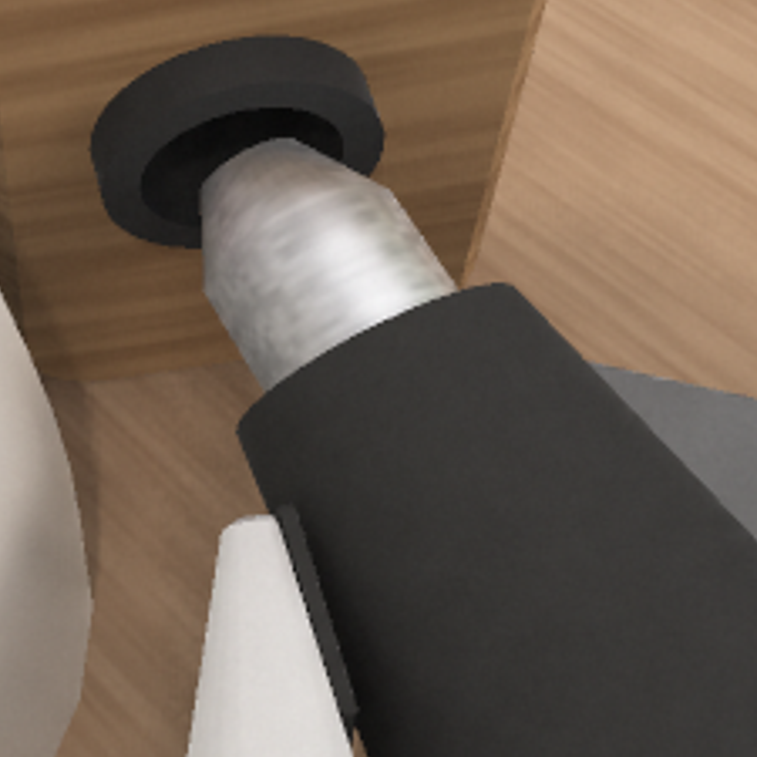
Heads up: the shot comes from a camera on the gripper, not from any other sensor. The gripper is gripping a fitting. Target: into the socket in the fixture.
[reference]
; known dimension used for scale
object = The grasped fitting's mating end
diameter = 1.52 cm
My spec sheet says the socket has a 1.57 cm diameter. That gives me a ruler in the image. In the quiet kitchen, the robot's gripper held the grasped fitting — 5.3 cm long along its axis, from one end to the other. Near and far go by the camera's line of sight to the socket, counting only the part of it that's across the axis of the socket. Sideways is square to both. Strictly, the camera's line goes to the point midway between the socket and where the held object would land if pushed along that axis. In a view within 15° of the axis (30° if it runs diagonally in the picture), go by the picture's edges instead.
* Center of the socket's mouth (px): (240, 170)
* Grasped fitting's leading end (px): (248, 169)
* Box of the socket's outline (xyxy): [140, 107, 343, 227]
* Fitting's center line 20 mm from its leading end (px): (392, 393)
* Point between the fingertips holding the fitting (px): (531, 511)
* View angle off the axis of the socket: 56 degrees
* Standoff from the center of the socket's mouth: 2.1 mm
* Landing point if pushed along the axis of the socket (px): (241, 147)

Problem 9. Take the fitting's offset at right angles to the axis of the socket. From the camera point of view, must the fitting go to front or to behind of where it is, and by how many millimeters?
To behind, 2.9 mm

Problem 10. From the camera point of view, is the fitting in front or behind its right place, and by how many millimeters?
In front, 2.9 mm

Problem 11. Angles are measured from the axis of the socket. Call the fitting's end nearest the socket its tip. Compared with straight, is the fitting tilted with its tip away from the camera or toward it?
It's tilted with its tip toward the camera.

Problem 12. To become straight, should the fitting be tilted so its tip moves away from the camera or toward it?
It should be tilted so its tip moves away from the camera.

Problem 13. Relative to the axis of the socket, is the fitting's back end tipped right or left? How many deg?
14 degrees right
